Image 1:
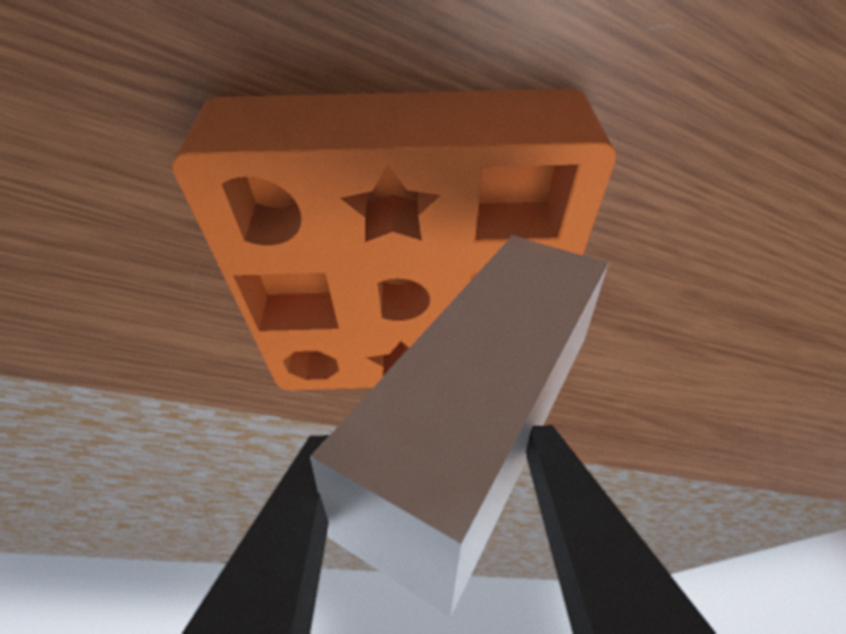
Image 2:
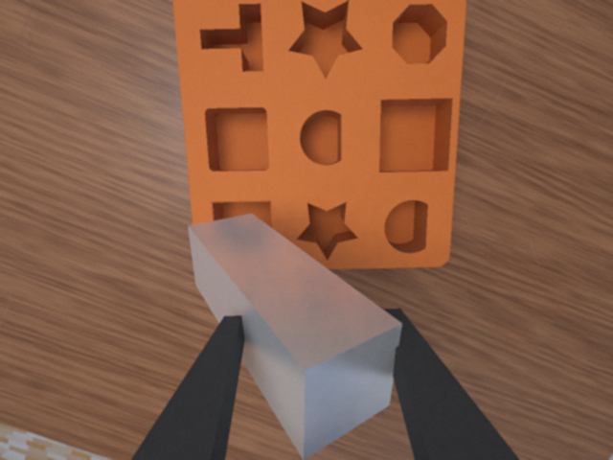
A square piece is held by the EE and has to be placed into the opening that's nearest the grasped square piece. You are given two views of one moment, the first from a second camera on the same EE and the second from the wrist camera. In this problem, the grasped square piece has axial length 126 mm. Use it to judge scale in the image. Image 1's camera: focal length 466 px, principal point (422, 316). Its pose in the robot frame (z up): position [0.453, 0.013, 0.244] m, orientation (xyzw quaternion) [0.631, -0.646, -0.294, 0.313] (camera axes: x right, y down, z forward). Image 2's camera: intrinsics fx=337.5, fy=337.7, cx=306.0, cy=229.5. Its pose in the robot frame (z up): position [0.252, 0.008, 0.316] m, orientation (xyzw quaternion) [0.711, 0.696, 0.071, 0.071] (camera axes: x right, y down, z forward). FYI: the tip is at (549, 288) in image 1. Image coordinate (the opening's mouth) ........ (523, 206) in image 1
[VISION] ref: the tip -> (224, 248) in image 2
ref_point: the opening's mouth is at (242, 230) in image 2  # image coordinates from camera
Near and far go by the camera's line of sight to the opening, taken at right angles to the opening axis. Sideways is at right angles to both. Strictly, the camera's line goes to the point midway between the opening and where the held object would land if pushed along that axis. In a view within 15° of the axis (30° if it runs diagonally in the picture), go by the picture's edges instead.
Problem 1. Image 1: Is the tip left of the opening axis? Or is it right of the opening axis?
right
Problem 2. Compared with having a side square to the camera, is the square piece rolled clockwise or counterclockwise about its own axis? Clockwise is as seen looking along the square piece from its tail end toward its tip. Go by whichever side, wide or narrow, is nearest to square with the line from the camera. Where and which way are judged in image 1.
counterclockwise
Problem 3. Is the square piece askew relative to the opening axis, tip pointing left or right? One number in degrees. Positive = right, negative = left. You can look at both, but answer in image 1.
25
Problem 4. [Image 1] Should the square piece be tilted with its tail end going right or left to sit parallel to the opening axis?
right
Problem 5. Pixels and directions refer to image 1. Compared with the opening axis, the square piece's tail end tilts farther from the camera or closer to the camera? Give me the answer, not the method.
closer
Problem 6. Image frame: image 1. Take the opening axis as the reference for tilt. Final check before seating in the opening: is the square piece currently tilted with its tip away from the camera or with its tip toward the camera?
It is tilted with its tip 24° away from the camera.
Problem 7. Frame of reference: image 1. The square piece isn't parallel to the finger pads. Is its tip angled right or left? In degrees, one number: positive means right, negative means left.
32
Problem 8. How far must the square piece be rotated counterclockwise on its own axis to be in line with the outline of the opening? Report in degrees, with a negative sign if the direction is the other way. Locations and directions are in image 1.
-1
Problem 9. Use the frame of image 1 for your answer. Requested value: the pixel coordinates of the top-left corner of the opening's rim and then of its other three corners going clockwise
(482, 168), (579, 165), (558, 239), (475, 241)
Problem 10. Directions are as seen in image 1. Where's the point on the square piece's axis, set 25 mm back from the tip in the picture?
(528, 320)
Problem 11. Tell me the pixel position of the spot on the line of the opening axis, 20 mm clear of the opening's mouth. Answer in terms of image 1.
(530, 232)
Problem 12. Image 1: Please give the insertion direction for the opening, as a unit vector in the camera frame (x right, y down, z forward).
[-0.03, -0.77, 0.63]
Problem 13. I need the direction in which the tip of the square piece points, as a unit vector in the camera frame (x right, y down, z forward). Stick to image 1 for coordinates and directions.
[0.51, -0.53, 0.68]
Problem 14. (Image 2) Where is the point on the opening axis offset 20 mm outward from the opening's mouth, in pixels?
(237, 236)
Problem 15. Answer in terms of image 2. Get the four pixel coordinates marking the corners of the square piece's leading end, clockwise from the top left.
(187, 225), (251, 213), (254, 268), (195, 285)
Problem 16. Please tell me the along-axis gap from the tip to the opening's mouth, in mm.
56.9
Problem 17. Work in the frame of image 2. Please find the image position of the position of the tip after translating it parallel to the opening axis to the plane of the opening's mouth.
(241, 230)
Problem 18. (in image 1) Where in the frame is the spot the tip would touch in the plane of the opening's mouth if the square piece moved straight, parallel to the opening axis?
(526, 206)
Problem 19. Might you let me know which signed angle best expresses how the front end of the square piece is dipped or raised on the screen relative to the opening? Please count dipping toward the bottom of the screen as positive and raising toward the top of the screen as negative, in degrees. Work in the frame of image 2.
-10°
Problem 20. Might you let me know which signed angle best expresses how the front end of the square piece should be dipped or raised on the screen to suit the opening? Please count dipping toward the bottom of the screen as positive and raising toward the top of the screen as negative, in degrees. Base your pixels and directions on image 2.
+10°
